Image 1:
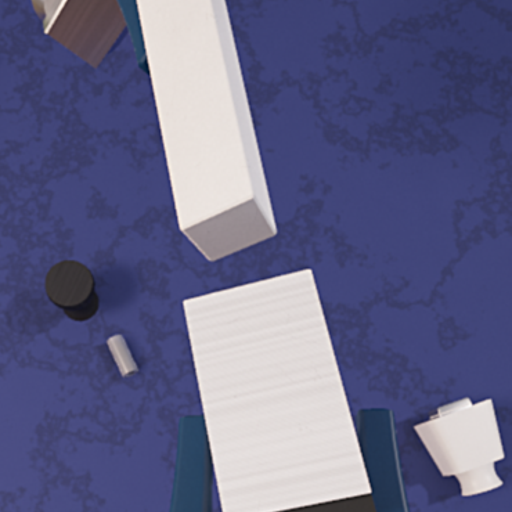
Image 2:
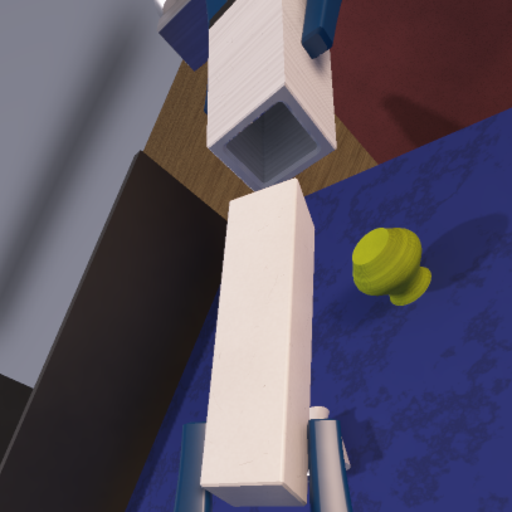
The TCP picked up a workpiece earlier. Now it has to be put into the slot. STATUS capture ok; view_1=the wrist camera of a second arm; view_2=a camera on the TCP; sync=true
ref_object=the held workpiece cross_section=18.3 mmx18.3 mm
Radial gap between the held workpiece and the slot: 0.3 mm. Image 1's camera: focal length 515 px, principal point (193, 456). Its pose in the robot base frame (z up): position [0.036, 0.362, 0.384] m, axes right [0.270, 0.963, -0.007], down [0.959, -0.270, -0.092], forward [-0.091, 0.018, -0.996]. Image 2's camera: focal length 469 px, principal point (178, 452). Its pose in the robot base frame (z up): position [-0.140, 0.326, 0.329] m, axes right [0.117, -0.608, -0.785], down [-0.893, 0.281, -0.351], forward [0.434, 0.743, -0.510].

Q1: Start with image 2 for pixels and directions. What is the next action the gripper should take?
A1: Swing the workpiece's rear end 4.0° to the right and 4.7° away from the viewer, pivoting on its tip. Twist it 16.2° anticlockwise, as seen from its rear end. Then slide it straight in.
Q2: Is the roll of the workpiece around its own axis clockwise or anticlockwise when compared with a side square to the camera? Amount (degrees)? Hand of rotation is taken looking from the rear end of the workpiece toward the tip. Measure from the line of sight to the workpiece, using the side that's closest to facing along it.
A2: Anticlockwise, 21.4°
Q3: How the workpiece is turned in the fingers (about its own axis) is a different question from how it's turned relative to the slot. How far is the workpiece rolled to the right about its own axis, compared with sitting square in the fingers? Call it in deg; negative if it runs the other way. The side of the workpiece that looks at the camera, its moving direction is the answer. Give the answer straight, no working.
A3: -19.7
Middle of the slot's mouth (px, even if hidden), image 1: (250, 316)
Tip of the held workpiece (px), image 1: (230, 232)
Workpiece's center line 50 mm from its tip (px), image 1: (193, 55)
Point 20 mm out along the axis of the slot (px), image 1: (233, 242)
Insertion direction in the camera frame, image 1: [0.17, 0.95, -0.27]
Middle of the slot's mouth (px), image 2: (271, 148)
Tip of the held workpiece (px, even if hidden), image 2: (273, 214)
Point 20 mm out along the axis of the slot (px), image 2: (273, 207)
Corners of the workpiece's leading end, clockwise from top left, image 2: (231, 200), (295, 178), (313, 228), (254, 245)
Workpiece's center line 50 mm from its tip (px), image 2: (262, 378)
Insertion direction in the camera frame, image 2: [0.03, -0.97, 0.26]
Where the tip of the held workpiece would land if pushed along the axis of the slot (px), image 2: (271, 148)
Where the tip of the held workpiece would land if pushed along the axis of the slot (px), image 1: (249, 316)
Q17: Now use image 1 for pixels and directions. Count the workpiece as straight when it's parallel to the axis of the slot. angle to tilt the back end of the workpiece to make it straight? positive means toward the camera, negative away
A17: -6.1°
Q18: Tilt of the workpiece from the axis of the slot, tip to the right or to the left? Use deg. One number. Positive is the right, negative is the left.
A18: -1.0
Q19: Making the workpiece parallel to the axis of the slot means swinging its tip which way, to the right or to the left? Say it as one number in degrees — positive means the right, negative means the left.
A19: 1.0
